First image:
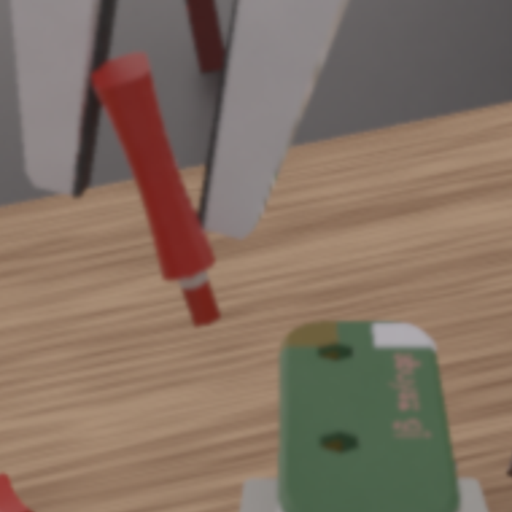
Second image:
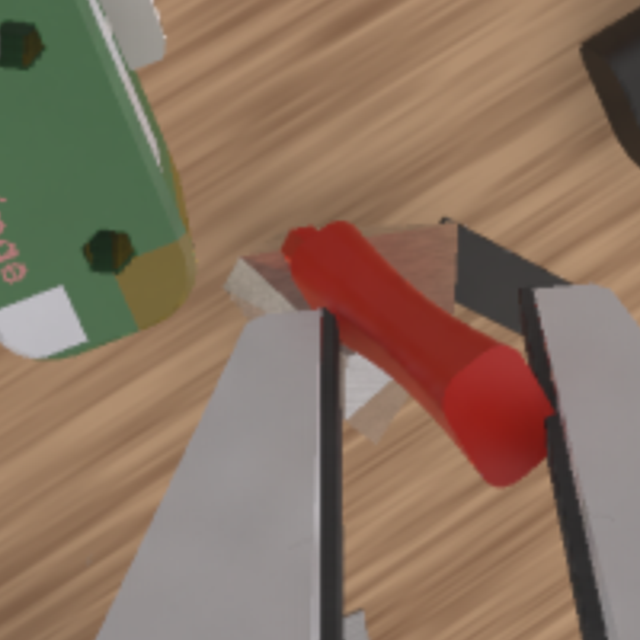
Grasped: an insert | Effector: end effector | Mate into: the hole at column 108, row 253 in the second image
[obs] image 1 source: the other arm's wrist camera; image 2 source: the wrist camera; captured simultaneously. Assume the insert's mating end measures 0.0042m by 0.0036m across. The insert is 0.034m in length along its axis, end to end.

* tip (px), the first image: x=207, y=319
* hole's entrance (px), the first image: x=335, y=351
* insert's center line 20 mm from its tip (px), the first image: x=157, y=176
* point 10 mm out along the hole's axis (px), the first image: x=336, y=276
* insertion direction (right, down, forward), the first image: [0.00, 0.93, 0.36]
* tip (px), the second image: x=300, y=245
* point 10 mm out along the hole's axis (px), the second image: x=113, y=311
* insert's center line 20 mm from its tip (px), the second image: x=406, y=336
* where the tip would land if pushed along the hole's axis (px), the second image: x=297, y=237
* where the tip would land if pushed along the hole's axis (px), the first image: x=207, y=330

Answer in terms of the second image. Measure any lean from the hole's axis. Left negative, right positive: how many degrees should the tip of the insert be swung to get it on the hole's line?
16°

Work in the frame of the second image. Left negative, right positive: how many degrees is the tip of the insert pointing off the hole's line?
-16°

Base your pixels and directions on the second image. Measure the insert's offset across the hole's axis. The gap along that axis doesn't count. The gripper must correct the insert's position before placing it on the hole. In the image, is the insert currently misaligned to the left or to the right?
To the right

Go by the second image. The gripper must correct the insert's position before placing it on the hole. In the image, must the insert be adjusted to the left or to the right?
To the left

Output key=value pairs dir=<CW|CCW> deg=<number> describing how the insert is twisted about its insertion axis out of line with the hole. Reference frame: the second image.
dir=CCW deg=9

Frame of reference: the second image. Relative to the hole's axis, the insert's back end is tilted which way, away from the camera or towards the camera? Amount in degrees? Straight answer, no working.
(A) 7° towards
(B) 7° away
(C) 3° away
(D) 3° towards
D

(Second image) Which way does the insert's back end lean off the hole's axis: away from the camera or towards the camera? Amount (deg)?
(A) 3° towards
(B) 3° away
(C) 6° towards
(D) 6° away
A

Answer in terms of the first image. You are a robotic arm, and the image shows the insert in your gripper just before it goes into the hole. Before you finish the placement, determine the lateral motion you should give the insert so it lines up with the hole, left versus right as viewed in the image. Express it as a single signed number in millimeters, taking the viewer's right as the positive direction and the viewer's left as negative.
+16 mm
